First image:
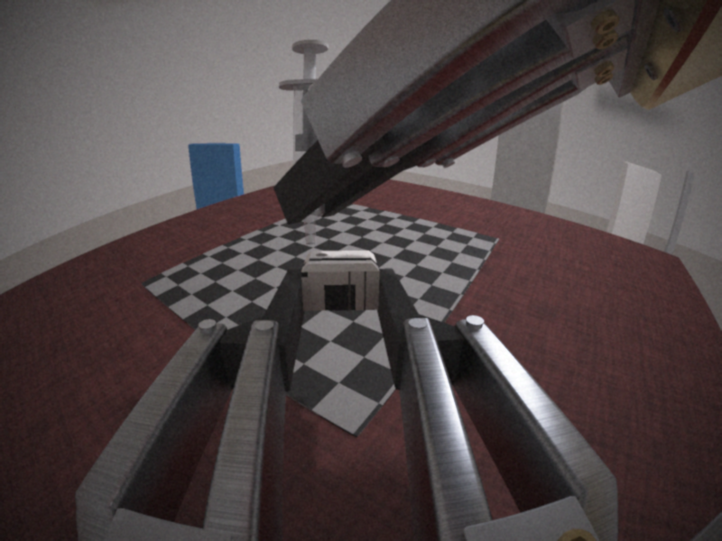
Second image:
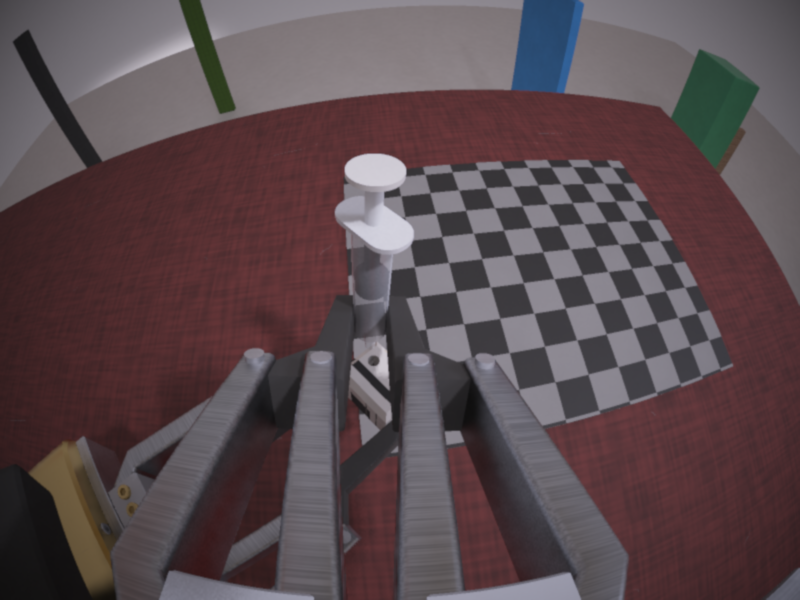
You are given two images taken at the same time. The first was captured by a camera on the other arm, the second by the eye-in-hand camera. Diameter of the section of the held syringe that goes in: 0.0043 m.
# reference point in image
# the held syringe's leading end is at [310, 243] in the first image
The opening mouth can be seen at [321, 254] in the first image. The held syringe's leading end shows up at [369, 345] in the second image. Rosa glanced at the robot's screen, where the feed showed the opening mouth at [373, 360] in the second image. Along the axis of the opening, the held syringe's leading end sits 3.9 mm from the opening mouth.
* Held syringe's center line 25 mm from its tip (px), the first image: [309, 177]
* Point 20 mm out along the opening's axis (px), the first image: [320, 202]
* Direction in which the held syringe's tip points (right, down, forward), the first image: [-0.01, 0.94, 0.33]
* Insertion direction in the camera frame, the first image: [-0.01, 0.94, 0.33]
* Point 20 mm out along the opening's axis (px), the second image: [374, 332]
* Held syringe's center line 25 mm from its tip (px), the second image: [370, 306]
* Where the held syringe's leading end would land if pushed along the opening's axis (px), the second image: [369, 350]
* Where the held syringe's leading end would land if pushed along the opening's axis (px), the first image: [310, 253]
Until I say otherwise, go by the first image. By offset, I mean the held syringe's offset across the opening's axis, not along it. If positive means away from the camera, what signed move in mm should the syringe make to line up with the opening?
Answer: -2.0 mm
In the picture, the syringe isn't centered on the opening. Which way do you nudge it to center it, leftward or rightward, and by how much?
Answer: Rightward, 4.0 mm
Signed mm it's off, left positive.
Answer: 4.0 mm
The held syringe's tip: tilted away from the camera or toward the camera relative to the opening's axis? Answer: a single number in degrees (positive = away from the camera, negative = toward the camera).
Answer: 0
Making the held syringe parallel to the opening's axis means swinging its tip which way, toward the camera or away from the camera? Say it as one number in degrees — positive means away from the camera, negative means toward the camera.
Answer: 0
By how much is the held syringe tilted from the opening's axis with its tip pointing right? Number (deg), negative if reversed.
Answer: 0
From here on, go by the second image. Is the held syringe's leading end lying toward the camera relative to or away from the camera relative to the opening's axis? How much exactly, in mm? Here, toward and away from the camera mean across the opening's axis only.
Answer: 4.2 mm away
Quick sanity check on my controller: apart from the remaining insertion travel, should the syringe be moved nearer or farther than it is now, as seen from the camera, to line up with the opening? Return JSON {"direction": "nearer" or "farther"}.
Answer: {"direction": "nearer"}
